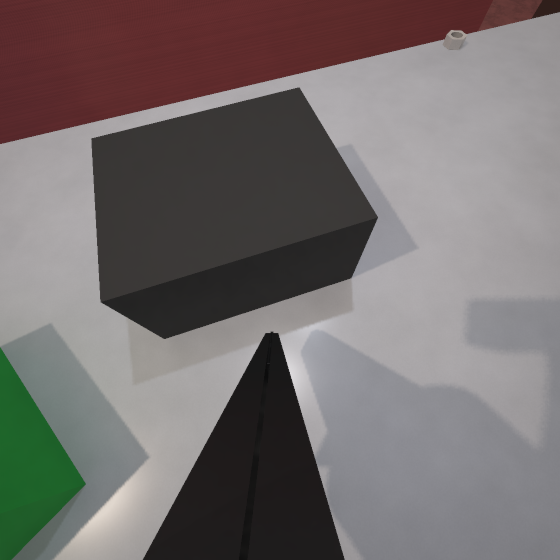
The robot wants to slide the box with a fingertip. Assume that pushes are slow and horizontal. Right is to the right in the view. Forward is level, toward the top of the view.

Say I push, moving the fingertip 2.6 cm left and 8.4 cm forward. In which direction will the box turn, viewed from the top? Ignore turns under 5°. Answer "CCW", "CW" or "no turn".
no turn
